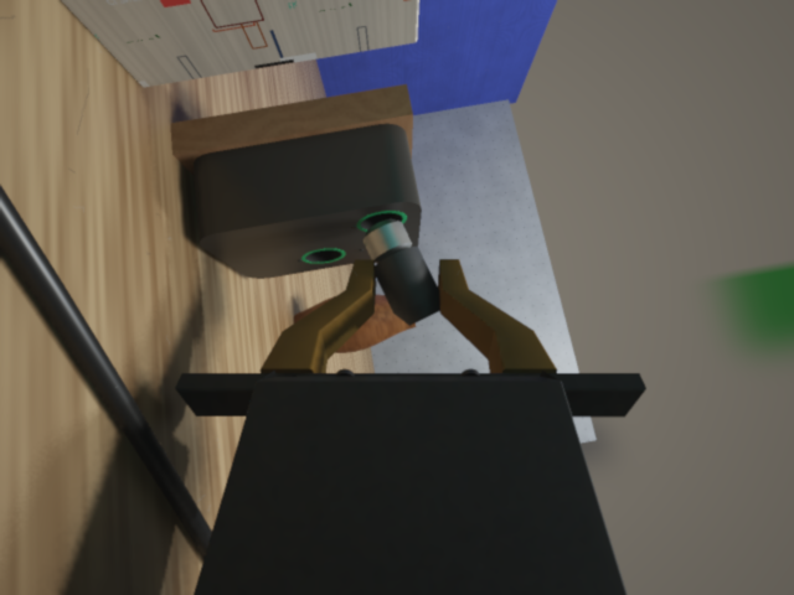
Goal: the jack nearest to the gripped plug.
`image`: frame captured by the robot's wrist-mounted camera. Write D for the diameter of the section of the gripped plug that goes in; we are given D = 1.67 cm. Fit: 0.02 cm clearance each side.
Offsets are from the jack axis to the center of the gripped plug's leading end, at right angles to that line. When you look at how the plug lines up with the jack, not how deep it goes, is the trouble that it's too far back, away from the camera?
No
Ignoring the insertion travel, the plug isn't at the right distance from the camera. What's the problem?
It's too close to the camera.
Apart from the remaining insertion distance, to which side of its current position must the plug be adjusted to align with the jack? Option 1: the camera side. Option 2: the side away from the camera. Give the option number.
2
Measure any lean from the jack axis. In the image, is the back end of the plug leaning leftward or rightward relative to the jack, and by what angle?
Rightward, 16°
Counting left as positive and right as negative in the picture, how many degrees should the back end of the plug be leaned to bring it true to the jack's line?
16°
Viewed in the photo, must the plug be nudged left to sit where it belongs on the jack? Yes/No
No
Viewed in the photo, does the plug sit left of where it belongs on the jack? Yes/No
Yes
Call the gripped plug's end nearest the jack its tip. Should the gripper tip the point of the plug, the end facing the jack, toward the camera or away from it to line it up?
Away from it
